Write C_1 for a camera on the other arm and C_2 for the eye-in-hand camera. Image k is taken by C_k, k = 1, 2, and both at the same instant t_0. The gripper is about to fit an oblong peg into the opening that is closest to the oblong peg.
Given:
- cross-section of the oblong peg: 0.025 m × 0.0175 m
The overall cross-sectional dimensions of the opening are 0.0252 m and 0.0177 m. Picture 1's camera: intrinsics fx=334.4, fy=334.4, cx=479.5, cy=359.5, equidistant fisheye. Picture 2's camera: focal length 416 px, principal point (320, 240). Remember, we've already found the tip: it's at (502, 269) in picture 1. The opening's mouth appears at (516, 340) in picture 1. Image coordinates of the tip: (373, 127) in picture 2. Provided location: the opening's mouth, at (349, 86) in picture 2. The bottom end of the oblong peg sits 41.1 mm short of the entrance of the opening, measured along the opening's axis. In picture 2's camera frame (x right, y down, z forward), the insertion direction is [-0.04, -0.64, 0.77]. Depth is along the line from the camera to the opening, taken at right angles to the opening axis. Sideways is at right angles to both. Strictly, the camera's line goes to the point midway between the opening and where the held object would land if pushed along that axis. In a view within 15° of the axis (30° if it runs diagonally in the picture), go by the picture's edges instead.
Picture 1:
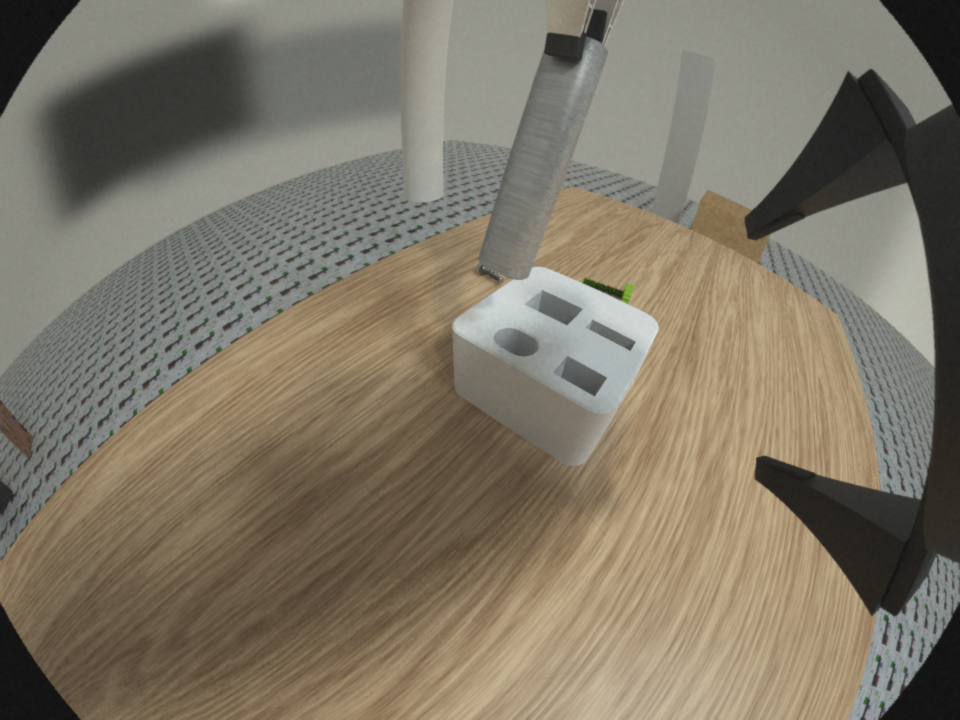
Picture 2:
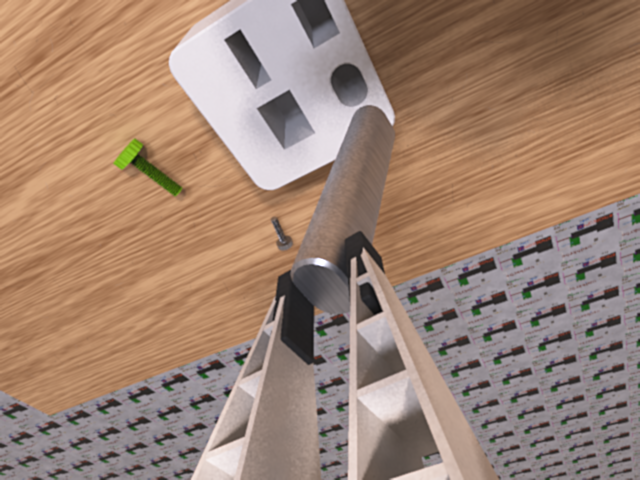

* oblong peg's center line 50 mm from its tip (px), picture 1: (537, 164)
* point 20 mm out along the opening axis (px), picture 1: (520, 309)
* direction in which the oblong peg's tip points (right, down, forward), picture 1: [-0.26, 0.77, 0.58]
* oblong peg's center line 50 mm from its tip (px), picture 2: (356, 183)
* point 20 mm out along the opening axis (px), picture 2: (353, 99)
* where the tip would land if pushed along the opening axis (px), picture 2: (363, 96)
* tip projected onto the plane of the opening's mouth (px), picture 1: (497, 336)
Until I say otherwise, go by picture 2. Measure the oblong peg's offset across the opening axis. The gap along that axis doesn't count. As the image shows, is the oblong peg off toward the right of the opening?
Yes
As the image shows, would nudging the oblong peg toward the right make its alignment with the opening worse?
Yes
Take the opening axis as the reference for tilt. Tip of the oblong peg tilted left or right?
Right
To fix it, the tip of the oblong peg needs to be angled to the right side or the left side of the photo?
It needs to be angled to the left side.
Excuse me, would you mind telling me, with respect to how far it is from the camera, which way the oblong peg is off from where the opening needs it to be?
Too far from the camera
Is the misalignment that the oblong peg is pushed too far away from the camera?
Yes
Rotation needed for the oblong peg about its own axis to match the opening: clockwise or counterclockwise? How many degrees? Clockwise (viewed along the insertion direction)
clockwise, 6 deg
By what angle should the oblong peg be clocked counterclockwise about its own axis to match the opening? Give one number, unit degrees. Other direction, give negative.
-6
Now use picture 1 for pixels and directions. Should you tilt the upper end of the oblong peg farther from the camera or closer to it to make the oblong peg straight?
closer
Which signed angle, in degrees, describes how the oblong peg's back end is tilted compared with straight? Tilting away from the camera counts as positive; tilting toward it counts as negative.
+10°
